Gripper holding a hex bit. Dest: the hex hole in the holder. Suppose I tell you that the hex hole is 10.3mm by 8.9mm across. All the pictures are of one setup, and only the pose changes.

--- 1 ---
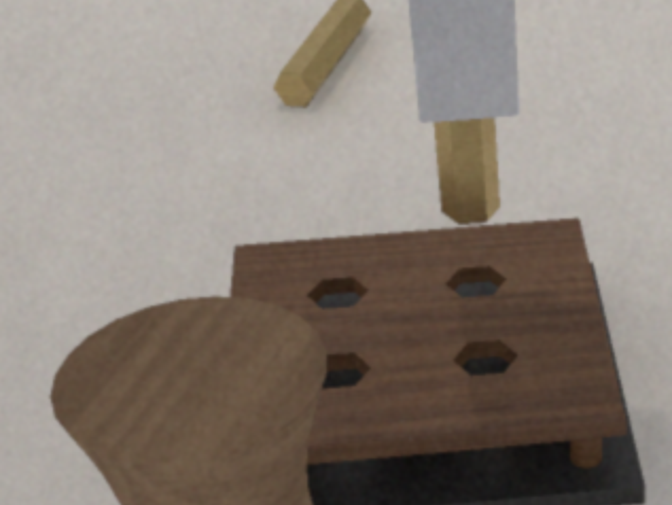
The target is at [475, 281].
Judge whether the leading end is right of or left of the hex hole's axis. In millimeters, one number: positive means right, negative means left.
0

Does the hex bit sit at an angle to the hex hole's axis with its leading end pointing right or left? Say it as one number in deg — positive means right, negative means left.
0.0

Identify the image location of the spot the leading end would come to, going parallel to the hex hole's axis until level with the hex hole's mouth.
[475, 281]

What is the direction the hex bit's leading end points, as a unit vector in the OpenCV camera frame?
[0.02, 0.77, 0.63]

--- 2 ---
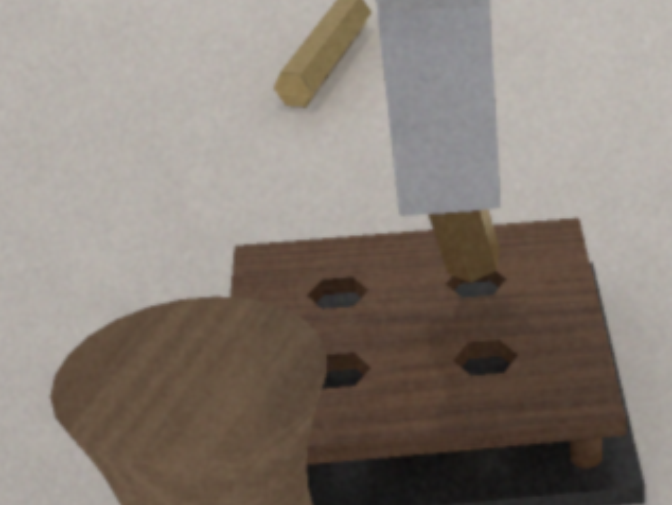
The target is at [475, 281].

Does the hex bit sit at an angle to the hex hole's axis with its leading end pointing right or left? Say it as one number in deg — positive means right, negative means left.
9.1

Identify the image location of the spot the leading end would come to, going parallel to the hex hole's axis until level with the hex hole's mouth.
[476, 295]

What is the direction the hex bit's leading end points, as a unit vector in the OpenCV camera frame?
[0.16, 0.59, 0.79]

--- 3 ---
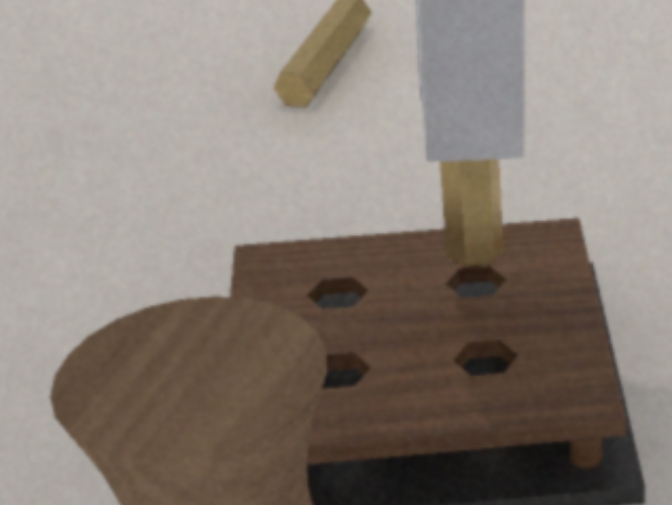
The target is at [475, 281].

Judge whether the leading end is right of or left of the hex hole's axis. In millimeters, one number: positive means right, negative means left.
0

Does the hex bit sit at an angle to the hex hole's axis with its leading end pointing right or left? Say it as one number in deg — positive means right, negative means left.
-0.6

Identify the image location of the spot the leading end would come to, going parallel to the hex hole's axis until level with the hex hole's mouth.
[477, 289]

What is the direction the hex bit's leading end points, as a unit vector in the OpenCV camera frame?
[0.02, 0.84, 0.54]

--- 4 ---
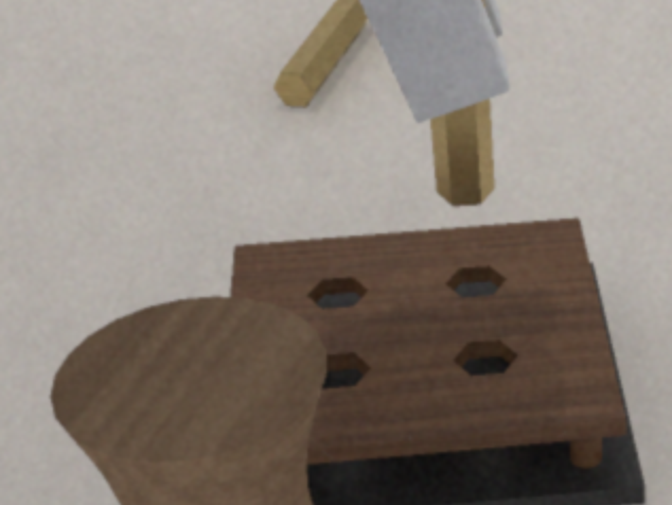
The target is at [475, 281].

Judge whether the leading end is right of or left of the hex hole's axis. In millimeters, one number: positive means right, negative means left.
-1

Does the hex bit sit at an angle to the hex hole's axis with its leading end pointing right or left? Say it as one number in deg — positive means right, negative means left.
-0.2

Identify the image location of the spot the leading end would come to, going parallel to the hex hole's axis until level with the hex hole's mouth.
[471, 269]

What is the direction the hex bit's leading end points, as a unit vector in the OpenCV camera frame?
[0.01, 0.73, 0.68]

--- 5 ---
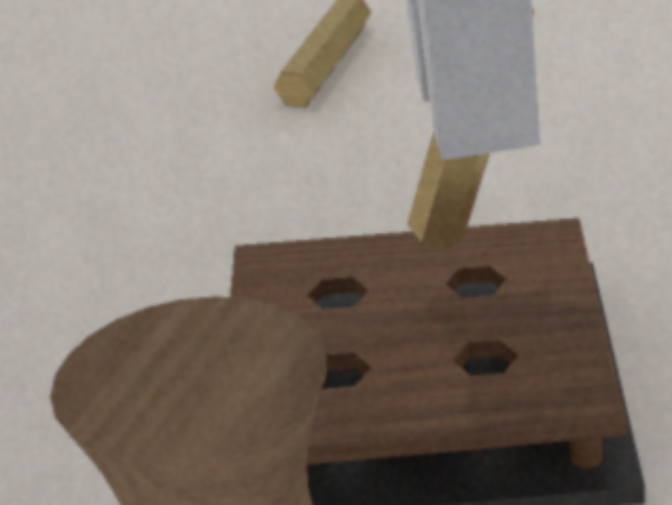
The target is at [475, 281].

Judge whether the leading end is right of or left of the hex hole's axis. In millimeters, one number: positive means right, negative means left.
-6

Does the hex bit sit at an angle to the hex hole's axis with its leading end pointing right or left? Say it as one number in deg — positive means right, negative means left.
-18.3

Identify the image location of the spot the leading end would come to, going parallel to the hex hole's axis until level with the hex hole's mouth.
[439, 289]

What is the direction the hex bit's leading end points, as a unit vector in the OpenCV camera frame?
[-0.30, 0.73, 0.61]

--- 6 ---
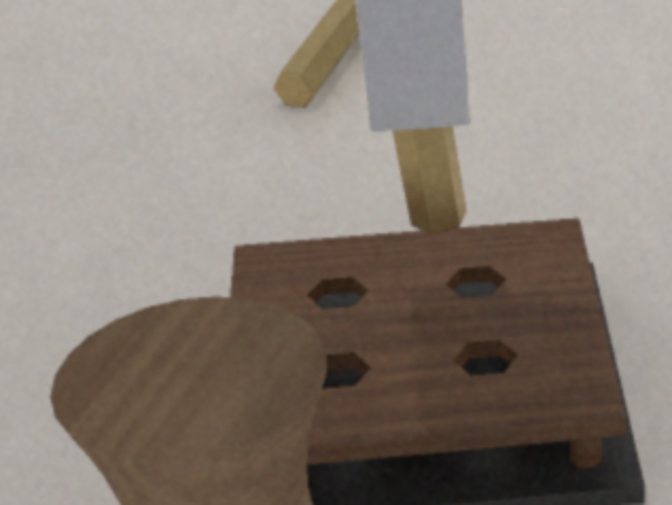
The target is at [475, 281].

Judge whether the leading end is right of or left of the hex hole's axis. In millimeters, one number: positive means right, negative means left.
-5

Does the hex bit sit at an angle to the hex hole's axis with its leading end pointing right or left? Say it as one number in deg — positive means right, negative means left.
4.8

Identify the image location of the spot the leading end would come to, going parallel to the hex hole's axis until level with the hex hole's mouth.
[444, 282]

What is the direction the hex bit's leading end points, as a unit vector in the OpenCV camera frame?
[0.11, 0.78, 0.61]

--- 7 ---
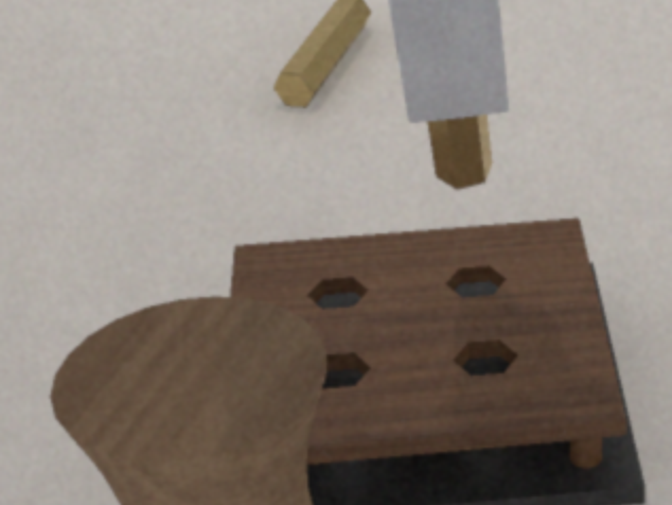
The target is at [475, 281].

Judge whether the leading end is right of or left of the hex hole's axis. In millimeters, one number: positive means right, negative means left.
-1

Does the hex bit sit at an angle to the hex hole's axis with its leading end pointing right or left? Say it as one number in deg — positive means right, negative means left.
2.4

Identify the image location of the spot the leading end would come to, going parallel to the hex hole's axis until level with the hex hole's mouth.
[471, 269]

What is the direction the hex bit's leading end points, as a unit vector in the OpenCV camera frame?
[0.04, 0.59, 0.80]

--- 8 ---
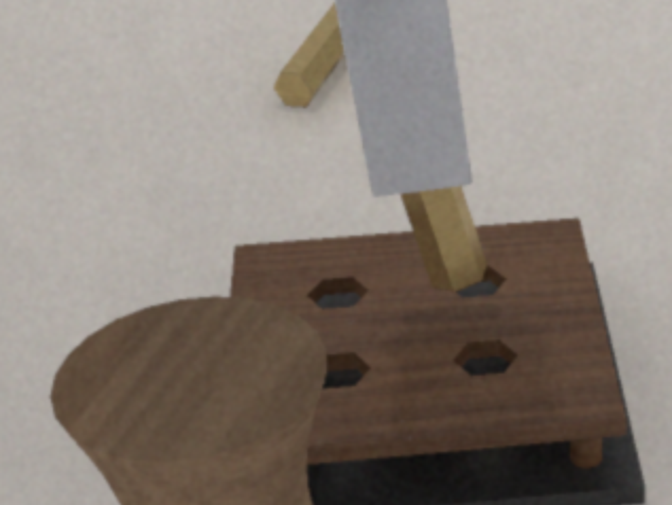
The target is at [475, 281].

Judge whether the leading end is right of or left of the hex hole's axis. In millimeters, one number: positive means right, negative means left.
-2

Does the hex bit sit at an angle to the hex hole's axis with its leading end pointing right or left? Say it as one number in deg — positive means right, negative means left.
12.6

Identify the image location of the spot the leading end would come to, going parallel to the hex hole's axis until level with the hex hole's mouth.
[463, 312]

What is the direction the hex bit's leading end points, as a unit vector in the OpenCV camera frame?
[0.24, 0.78, 0.58]
